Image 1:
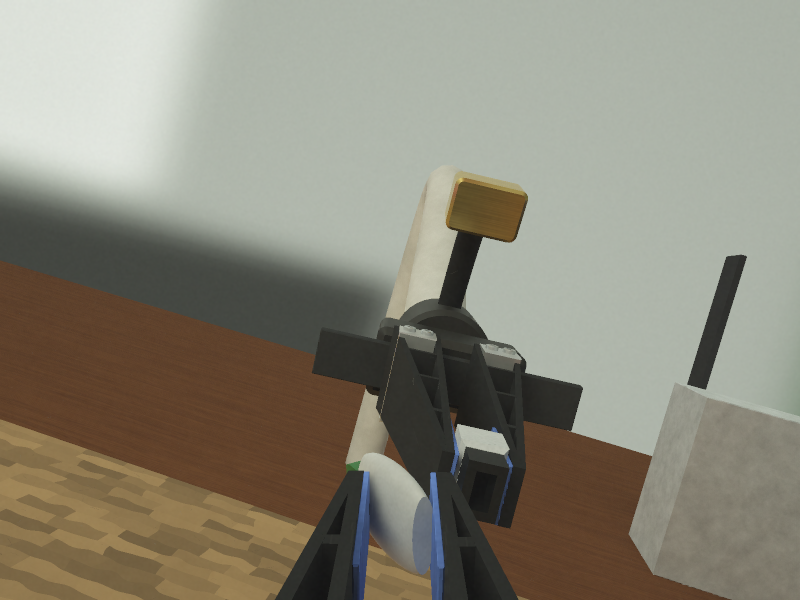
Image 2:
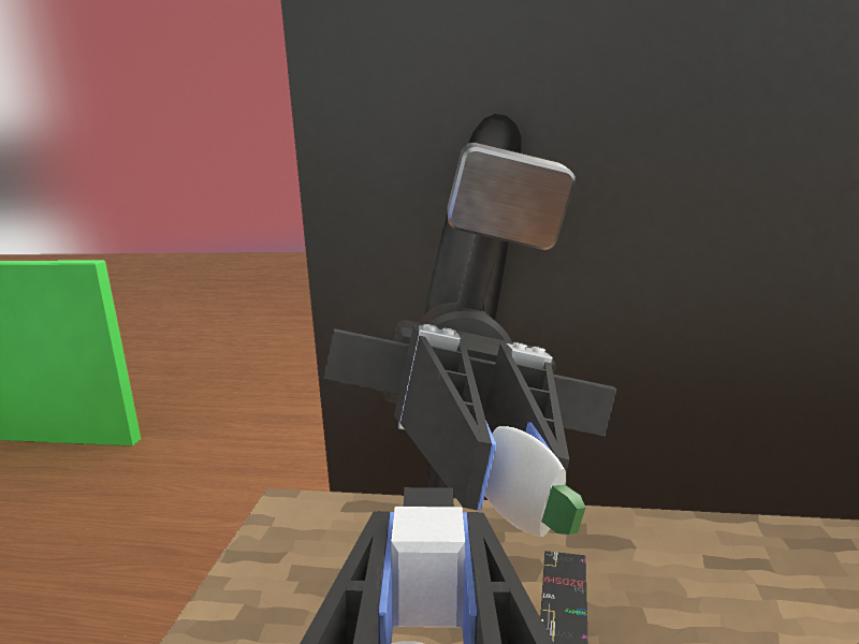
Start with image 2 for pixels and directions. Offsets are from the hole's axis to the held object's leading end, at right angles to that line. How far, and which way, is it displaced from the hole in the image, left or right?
33.3 mm right
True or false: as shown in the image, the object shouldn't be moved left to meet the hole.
False
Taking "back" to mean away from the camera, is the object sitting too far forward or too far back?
too far back
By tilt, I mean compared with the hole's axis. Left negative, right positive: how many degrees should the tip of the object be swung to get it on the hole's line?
-31.1°
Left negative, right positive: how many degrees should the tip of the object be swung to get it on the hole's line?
-31.1°
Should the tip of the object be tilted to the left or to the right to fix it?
The tip should be tilted to the left.
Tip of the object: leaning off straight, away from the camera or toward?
Away
